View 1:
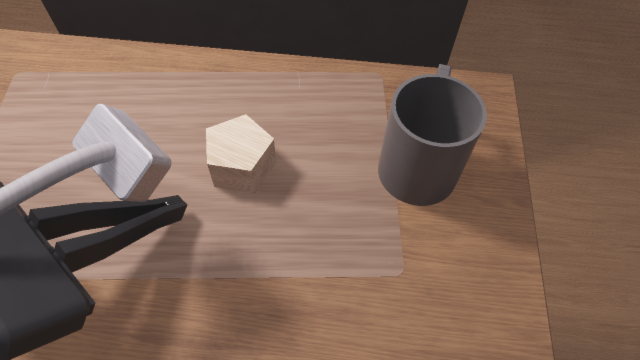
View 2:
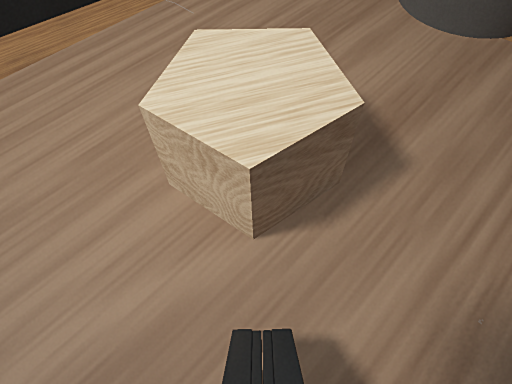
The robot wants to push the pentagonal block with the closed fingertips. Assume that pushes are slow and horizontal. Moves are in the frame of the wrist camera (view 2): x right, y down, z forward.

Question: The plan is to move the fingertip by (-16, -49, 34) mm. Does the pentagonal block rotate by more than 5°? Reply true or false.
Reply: true

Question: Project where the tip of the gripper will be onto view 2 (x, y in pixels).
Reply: (214, 175)

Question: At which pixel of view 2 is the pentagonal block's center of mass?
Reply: (252, 126)

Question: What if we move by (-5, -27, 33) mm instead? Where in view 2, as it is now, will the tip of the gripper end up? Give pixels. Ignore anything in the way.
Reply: (247, 236)
